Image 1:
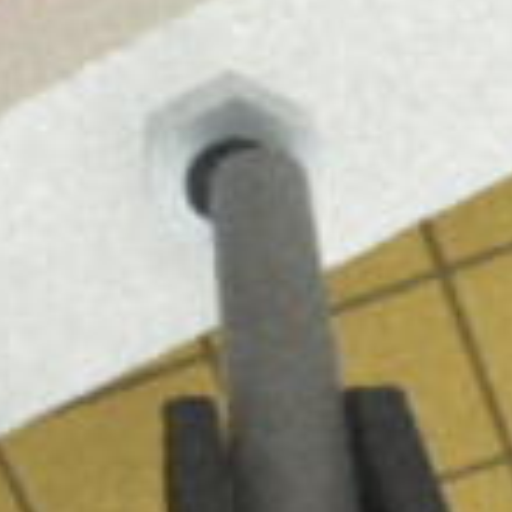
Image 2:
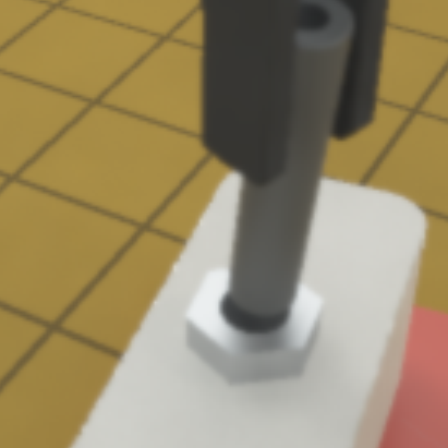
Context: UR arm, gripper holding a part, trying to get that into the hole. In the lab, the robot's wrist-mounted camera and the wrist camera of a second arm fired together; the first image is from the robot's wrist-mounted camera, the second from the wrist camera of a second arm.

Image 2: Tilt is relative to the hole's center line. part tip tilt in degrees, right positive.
-3
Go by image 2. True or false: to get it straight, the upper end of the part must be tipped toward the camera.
False
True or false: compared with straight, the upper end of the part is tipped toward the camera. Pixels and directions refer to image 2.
True
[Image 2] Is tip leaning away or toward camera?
away
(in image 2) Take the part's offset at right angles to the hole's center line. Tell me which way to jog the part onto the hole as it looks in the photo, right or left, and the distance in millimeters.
Left, 0.8 millimeters
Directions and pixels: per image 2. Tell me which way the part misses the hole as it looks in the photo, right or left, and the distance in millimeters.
Right, 0.8 millimeters
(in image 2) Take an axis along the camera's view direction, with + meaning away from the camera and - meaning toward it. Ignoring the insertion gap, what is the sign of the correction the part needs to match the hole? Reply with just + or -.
-
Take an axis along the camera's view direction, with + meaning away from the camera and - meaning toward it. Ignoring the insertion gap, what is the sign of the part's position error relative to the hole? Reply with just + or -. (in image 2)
+
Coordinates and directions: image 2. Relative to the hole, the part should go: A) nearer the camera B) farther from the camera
A
